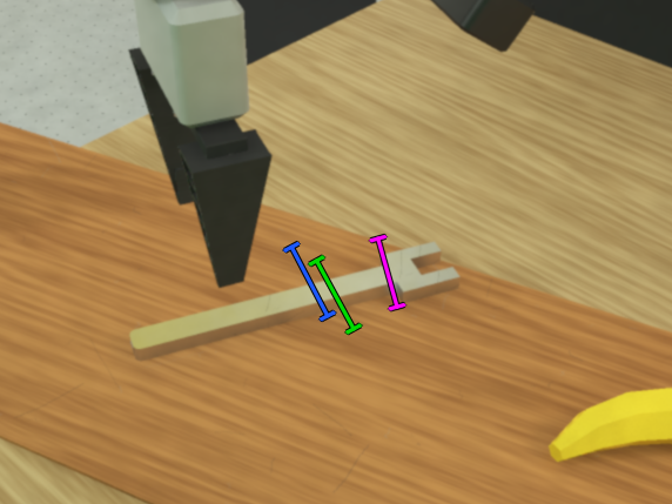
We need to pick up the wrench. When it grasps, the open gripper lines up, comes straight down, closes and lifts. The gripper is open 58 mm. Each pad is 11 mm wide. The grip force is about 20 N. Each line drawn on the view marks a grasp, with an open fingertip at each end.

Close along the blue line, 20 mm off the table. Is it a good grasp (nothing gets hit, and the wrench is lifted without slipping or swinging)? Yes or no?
No
